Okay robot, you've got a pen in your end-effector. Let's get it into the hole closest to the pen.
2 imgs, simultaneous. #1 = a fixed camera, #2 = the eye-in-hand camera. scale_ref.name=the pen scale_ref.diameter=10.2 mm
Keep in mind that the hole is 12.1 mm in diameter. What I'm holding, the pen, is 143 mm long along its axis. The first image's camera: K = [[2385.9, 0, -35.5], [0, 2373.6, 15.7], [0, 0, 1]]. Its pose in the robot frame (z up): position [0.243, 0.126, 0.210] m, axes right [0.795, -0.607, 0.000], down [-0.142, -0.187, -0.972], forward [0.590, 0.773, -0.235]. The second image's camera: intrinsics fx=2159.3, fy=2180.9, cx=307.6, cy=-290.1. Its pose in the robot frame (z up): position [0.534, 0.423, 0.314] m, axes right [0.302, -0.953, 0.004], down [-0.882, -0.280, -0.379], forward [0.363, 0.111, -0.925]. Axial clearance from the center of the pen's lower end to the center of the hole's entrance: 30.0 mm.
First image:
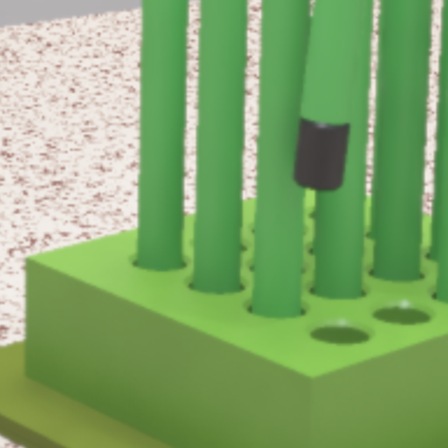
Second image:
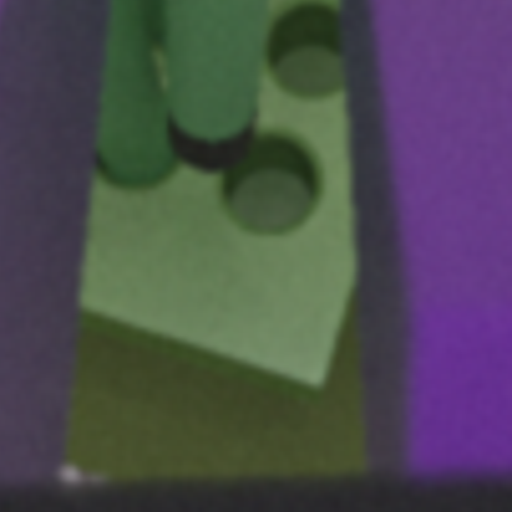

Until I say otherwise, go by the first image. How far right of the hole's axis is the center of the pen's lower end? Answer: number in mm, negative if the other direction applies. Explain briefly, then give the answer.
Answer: Bottom at (317,186), hole at (340,331)
Gap along the axis ≈ 30.0 mm
Pushed straight in, it lands at (312,325)
Its miss has a component of 28.1 px left
Scale that way ≈ 4.96 px/mm
Offset = 28.1 / 4.96 = 5.7 mm
Answer: -5.7
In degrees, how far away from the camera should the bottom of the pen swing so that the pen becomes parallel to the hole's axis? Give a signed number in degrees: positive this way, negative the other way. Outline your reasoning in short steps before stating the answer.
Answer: Bottom at (317,186)
30 mm back along its center line: (335,41)
If it were straight, that would be at (322,42)
The difference has a component of 2.2 px away from the camera
At about 1.21 px/mm, that's 2.2 / 1.21 = 1.8 mm
Its top leans asin(1.8 / 30) = 3° that way, so its bottom points toward the camera
Answer: 3
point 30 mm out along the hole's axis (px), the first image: (345,191)
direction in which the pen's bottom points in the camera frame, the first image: [-0.09, 0.98, 0.19]
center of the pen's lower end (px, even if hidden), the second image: (211,132)
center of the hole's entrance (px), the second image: (269,179)
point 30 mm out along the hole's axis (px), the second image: (266,132)
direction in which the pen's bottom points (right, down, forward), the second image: [-0.05, 0.46, 0.89]
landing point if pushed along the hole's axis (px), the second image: (220,179)
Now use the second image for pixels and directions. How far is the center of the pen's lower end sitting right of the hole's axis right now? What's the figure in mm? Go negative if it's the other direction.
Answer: -6.4
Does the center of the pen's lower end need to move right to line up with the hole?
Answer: yes
